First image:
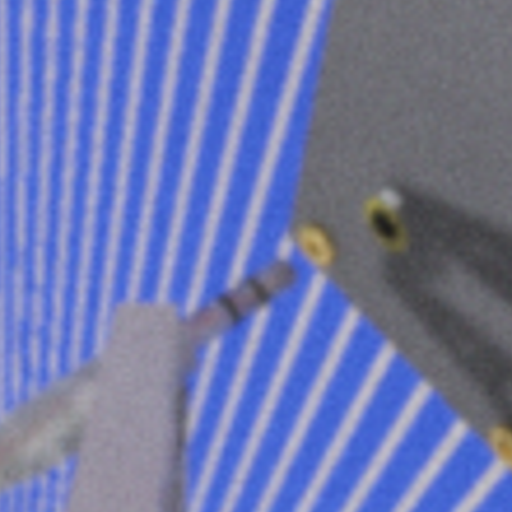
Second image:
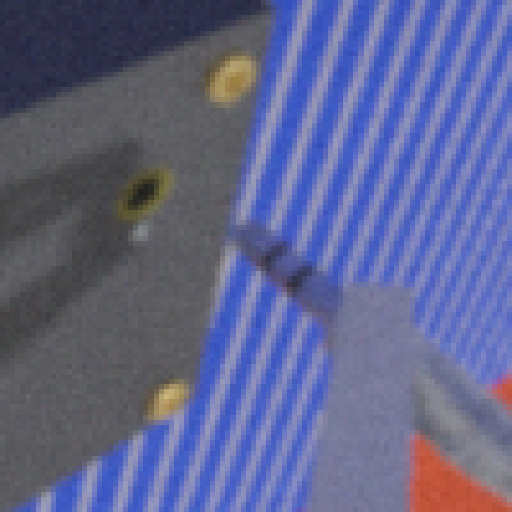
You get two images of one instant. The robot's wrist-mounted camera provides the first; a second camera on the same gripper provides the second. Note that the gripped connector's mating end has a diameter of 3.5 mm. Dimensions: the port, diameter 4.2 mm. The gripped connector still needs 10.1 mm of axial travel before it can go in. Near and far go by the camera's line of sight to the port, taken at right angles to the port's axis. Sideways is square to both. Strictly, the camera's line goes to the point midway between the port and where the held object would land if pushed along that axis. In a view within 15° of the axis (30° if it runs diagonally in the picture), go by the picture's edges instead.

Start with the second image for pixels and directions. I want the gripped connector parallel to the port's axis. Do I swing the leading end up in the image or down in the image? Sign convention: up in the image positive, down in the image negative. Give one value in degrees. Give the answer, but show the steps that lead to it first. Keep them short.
Leading end at x=242, y=230
30 mm back along its center line: x=483, y=438
If it were straight, that would be at x=479, y=446
The difference has a component of 8.5 px up in the image
At about 12.12 px/mm, that's 8.5 / 12.12 = 0.7 mm
Its rear end leans asin(0.7 / 30) = 1° that way, so its leading end points down in the image
Final answer: +1
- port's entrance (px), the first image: x=385, y=225
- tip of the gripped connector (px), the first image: x=290, y=269
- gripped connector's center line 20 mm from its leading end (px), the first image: x=127, y=376
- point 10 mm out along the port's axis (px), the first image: x=311, y=273
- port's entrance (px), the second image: x=143, y=193
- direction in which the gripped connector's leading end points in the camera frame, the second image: [-0.75, -0.56, 0.36]
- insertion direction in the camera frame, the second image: [-0.73, -0.59, 0.34]
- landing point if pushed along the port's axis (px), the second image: x=169, y=164
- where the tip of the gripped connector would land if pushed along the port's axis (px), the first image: x=364, y=221
